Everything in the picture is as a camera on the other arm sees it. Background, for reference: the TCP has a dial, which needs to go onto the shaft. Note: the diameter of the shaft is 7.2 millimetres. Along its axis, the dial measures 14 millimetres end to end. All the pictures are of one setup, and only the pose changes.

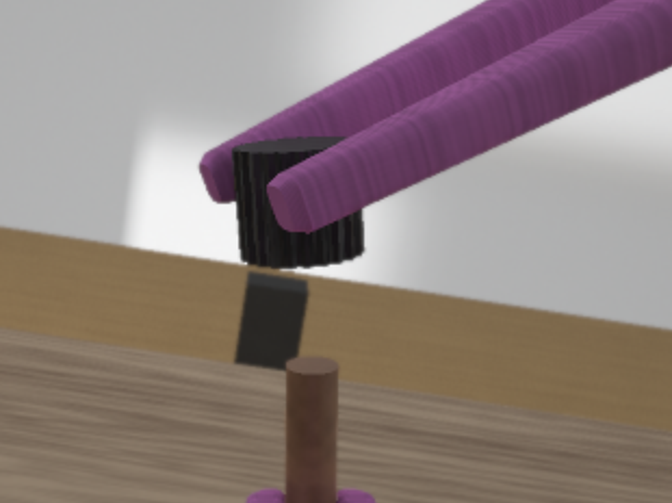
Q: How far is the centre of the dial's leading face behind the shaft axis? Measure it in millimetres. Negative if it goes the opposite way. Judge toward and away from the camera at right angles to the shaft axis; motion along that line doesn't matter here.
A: -1

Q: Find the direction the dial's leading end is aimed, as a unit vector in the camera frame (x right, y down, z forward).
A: [0.07, 0.97, 0.24]

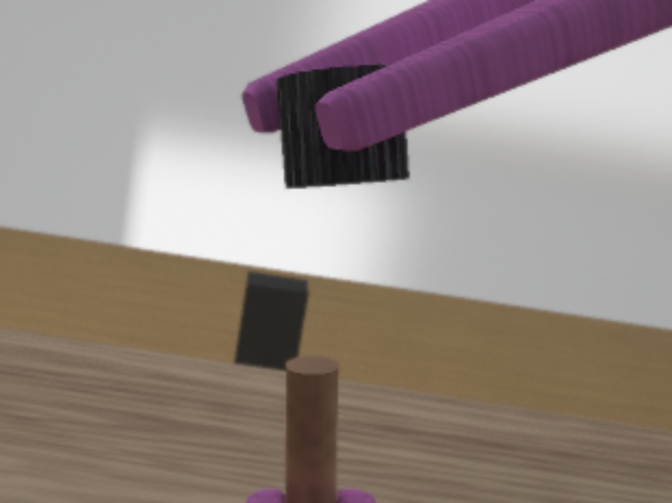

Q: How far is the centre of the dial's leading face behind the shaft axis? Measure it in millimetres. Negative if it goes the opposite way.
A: +3

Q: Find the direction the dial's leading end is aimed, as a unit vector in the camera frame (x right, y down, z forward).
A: [0.08, 0.99, 0.10]

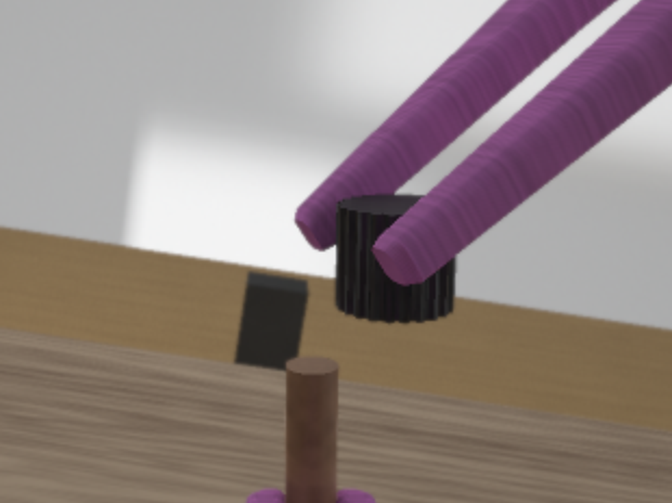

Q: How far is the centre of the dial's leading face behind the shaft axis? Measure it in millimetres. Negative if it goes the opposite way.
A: +7

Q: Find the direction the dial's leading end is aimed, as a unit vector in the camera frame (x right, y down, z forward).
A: [0.01, 0.97, 0.25]

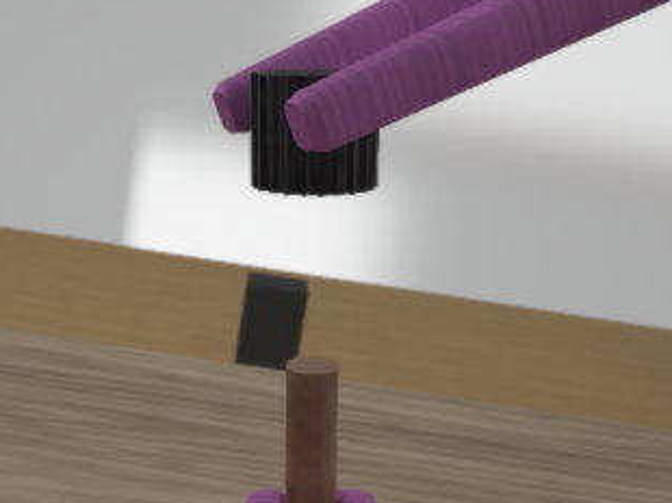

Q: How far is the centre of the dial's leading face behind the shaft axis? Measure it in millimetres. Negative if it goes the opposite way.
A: 0

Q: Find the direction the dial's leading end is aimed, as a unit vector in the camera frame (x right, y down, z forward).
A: [0.01, 0.97, 0.25]

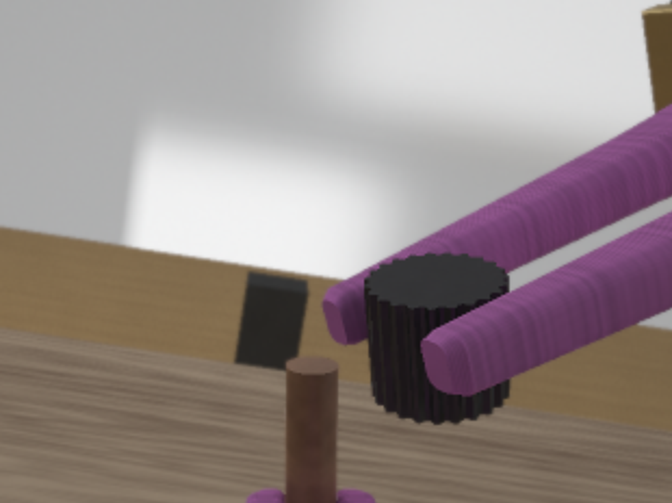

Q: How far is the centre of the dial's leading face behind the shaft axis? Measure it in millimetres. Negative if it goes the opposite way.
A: -13

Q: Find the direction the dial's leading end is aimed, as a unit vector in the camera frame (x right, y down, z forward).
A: [0.12, 0.92, 0.38]

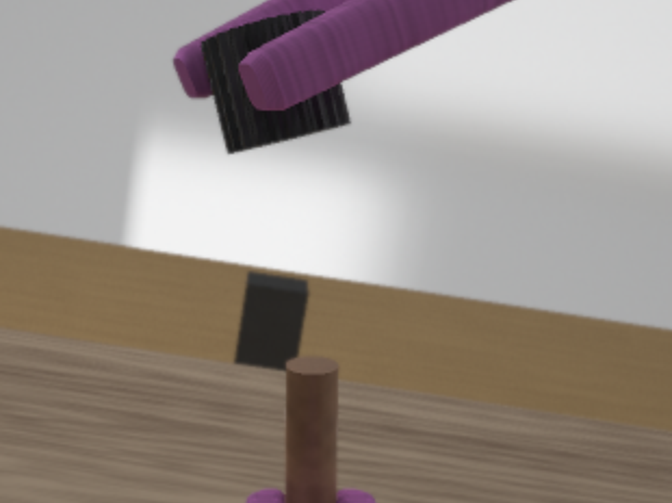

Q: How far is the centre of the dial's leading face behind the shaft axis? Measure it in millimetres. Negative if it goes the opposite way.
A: +1

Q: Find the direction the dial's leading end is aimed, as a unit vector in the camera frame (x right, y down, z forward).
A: [0.24, 0.96, 0.11]

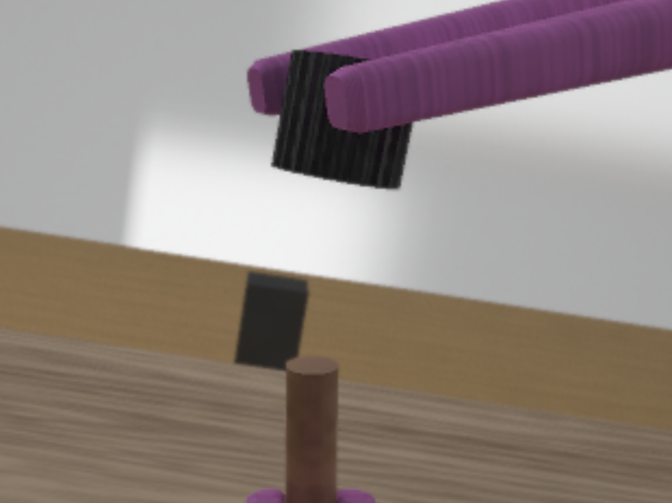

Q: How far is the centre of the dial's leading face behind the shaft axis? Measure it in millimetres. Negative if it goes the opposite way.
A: -3

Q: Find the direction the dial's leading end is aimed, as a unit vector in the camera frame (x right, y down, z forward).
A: [-0.17, 0.97, 0.17]

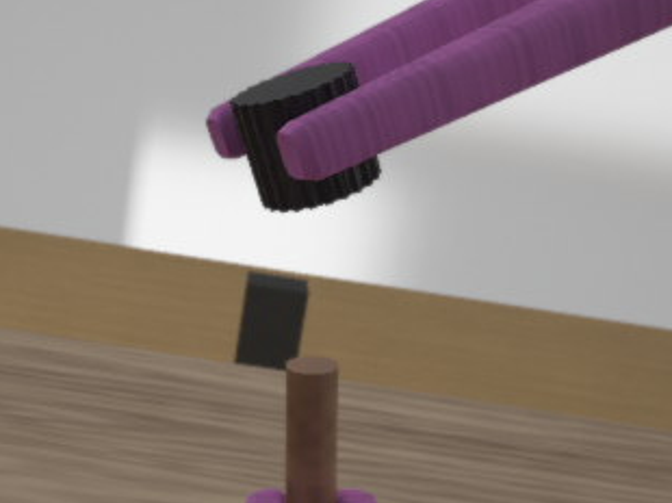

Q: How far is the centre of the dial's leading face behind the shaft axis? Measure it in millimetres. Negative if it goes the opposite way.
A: +3

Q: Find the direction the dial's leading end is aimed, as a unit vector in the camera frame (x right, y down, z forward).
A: [0.30, 0.89, 0.35]
